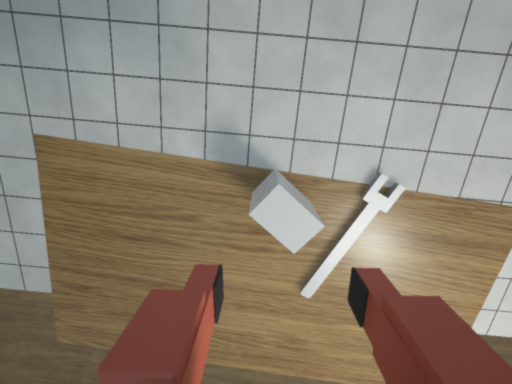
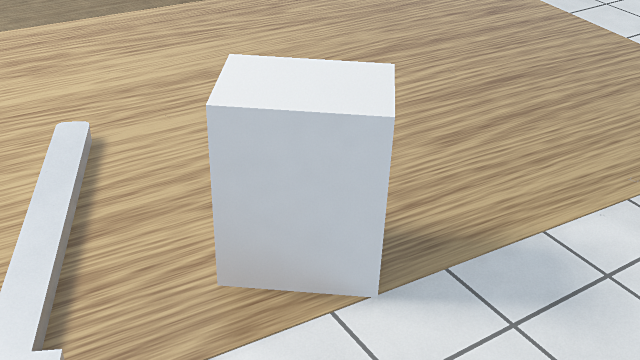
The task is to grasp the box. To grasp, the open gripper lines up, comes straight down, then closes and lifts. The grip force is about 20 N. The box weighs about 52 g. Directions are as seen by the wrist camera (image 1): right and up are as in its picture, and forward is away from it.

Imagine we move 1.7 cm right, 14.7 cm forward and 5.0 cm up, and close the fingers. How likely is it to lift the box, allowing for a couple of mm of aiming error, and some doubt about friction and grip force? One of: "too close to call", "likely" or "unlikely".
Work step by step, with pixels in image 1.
Open fingertips: (254, 192) and (313, 192)
Their height above the table: 2.5 cm
Way in: a finger hits the box at (251, 216).
Answer: unlikely
